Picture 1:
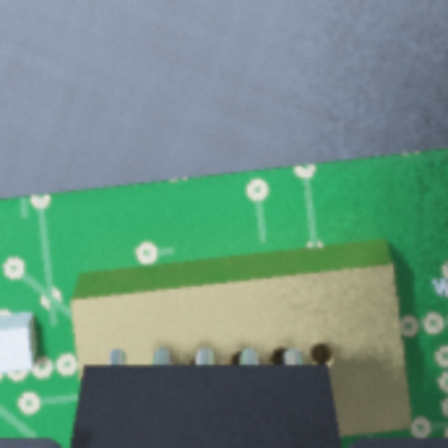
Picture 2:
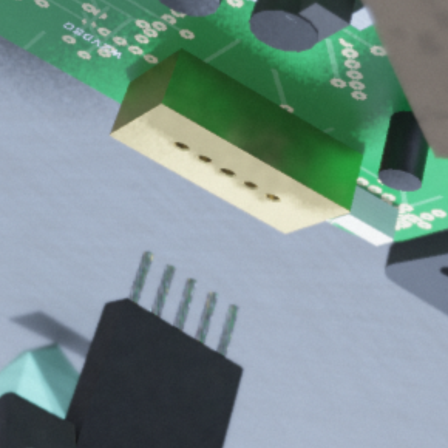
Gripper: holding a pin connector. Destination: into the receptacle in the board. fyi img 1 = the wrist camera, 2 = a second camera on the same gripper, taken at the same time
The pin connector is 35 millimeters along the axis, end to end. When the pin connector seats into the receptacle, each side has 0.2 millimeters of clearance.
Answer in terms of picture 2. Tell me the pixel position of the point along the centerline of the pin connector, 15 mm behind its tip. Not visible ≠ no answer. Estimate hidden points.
[156, 398]
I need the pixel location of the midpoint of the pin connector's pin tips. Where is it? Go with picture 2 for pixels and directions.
[192, 280]
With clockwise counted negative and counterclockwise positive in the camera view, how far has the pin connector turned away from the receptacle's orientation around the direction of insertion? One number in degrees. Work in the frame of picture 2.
-7°
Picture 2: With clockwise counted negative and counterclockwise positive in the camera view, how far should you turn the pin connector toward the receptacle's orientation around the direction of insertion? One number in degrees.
+7°
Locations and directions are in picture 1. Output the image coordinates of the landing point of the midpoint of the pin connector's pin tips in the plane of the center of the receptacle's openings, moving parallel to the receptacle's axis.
[208, 306]
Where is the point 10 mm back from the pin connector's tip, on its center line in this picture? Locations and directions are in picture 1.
[205, 409]
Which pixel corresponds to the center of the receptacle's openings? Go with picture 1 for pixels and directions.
[241, 364]
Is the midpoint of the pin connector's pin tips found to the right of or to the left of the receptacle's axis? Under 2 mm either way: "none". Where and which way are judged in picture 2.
none
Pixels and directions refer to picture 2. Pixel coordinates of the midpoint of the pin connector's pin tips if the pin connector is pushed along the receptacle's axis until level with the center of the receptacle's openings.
[220, 190]
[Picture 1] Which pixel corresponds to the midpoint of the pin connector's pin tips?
[205, 356]
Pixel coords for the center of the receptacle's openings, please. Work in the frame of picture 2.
[227, 172]
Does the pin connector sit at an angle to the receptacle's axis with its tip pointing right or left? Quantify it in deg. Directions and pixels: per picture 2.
0°
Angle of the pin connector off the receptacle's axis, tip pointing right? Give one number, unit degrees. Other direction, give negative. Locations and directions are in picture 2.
0
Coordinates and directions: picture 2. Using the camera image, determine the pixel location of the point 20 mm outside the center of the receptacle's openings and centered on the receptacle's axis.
[180, 324]
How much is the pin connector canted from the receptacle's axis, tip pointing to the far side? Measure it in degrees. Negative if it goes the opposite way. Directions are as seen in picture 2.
3
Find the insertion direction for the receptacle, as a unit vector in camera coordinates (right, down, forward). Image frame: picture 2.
[0.32, -0.79, 0.52]
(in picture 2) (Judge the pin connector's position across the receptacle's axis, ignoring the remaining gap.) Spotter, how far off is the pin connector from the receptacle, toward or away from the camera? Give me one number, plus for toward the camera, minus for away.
-6 mm
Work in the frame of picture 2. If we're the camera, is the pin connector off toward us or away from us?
away from us
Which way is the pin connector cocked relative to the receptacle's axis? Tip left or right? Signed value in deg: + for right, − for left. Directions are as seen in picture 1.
-1
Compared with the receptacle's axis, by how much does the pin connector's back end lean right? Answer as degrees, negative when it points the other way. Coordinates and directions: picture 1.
1
